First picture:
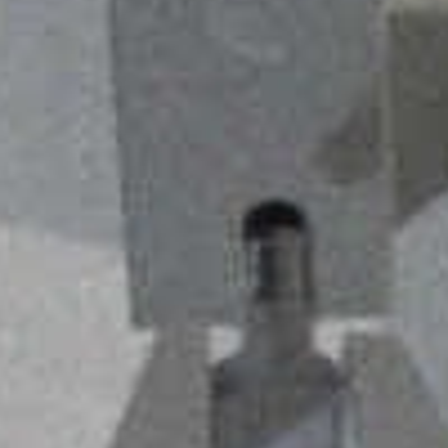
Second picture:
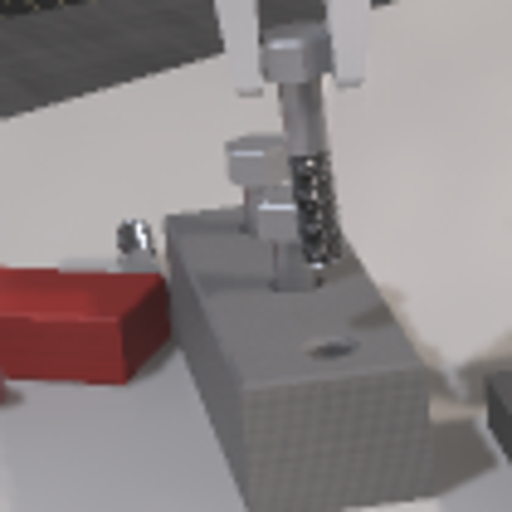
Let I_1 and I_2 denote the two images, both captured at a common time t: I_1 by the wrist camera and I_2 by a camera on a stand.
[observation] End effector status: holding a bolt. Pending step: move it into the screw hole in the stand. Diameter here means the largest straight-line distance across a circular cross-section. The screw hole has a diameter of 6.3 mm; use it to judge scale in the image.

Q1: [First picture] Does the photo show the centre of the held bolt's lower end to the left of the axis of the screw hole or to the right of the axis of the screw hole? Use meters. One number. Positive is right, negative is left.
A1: 0.000
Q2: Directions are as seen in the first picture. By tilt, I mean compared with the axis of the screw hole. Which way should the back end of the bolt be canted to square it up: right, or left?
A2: It should be canted right.
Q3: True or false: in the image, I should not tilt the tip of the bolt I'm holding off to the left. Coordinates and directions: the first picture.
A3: False
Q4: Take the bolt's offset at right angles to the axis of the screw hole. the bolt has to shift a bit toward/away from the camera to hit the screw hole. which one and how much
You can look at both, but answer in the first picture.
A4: away, 2 mm
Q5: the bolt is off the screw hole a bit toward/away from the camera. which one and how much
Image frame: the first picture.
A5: toward, 2 mm
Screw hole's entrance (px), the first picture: (274, 233)
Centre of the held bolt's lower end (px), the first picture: (281, 259)
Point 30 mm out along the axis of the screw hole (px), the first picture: (287, 374)
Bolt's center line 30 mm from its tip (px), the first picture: (274, 418)
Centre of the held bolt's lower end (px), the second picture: (322, 259)
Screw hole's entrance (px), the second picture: (330, 346)
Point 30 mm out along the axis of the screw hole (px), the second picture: (313, 134)
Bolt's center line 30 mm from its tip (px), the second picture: (294, 46)
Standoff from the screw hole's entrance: 0.012 m
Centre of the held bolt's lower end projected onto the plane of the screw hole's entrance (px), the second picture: (329, 340)
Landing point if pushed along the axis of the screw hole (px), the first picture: (276, 211)
